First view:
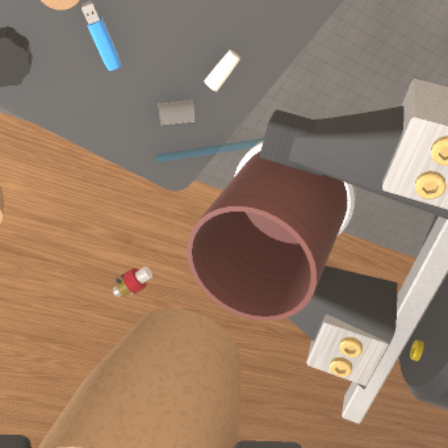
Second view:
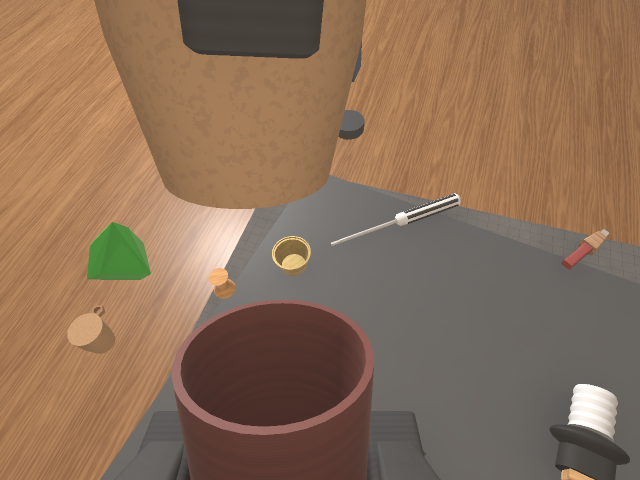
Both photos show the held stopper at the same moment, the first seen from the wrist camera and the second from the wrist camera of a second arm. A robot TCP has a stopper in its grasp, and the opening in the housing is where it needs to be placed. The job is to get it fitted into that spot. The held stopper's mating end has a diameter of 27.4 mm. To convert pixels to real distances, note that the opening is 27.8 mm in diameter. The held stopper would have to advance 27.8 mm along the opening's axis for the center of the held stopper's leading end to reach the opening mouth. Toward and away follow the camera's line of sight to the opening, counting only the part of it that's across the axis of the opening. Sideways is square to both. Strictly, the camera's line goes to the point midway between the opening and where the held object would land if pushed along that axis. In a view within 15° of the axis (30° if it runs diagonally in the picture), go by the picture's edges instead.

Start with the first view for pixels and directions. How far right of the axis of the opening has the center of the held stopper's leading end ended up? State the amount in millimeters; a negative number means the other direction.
-1.8
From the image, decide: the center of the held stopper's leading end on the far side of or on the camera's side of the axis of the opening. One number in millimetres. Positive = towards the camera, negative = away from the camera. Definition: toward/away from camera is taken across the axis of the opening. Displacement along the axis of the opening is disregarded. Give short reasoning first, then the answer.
The first view: leading end at (185, 352), opening at (248, 266)
The second view: leading end at (248, 171), opening at (275, 352)
Let g be the gap along the axis, d the offset away from the first view's camera, and s the offset to the right in the first view
s ≈ -1.8 mm
In the first view it looks 20.1 mm out along the axis: 0.64 g + 0.77 d + 0.01 s = 20.1
In the second view it looks -2.2 mm across the axis (right is positive): -0.94 d - 0.34 s = -2.2
Solving: g = 27.8 mm, d = 3.0 mm
Final answer: -3.0
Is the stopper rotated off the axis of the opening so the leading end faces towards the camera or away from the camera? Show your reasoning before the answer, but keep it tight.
If it were straight, the stopper would be seen about 51° from end-on
It's seen about 48° from end-on
Its rear end leans 51 - 48 = 3° towards the camera, so its leading end points away from the camera
Final answer: Away
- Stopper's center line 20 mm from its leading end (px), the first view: (148, 440)
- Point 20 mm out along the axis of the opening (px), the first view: (215, 322)
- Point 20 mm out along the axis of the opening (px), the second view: (268, 233)
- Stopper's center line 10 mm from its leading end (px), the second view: (242, 93)
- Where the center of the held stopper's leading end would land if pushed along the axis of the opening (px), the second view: (260, 342)
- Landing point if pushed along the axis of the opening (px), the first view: (236, 271)
